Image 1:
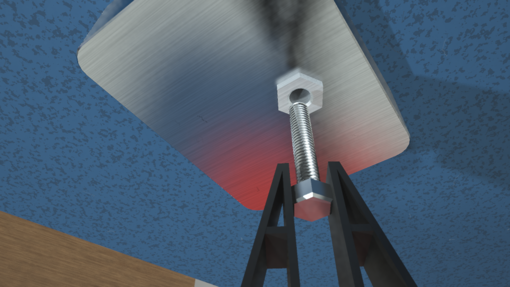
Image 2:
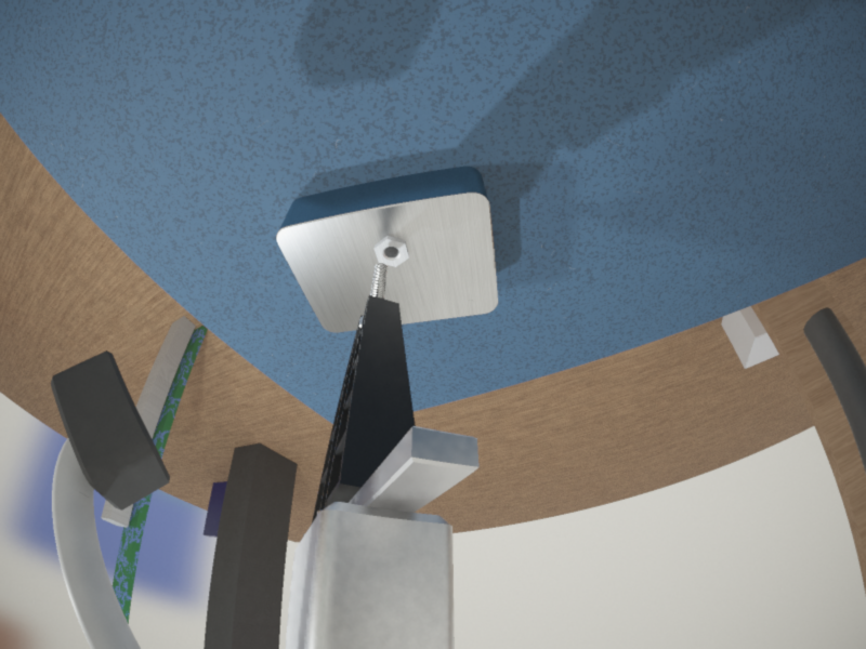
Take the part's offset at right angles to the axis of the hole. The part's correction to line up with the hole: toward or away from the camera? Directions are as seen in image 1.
Away
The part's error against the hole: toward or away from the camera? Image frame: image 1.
Toward
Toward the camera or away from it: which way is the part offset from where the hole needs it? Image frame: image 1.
Toward
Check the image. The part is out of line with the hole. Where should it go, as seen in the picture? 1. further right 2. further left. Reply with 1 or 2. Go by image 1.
1
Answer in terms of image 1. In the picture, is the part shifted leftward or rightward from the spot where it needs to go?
It's shifted leftward.
